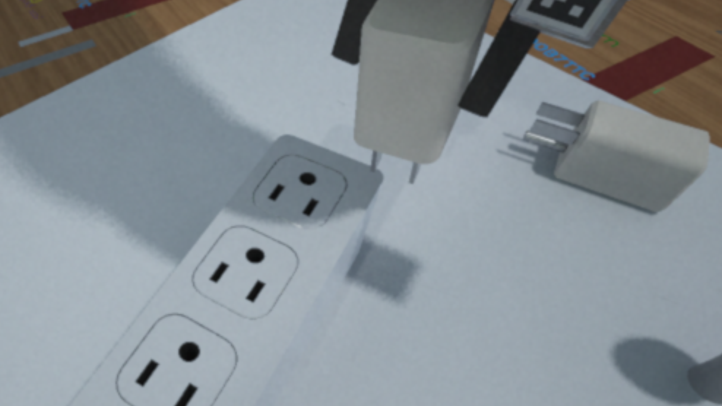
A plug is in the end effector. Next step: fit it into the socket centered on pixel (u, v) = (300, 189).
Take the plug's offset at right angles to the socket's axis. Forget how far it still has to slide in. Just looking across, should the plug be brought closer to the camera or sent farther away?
closer

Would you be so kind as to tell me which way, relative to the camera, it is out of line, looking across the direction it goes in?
Away from the camera

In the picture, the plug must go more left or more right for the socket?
More left

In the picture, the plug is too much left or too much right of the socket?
Too much right

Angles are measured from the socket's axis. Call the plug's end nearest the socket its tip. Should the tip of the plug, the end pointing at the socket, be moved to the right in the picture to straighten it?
No

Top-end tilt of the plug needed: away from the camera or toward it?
The top end needs tilting 6° away from the camera.
